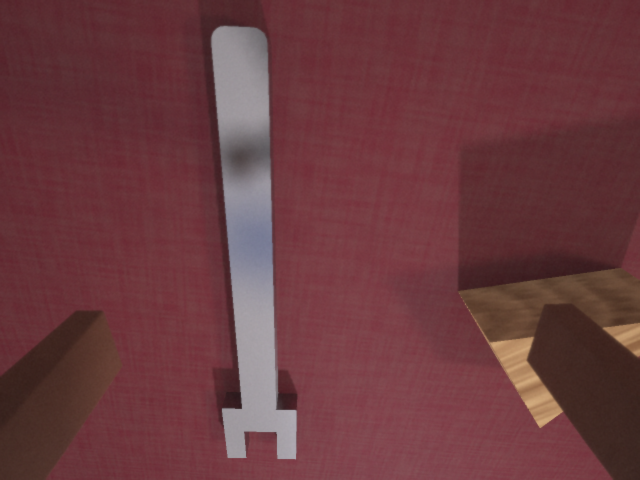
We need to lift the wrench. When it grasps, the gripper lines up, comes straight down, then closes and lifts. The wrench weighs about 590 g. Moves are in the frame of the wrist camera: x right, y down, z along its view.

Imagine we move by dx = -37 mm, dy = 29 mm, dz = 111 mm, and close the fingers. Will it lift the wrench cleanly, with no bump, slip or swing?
Yes

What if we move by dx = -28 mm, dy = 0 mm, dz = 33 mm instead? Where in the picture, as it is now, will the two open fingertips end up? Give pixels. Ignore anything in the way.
(87, 312) and (391, 307)

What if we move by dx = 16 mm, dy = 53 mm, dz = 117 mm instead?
(259, 373) and (438, 371)

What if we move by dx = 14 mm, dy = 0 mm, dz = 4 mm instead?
(178, 335) and (580, 329)
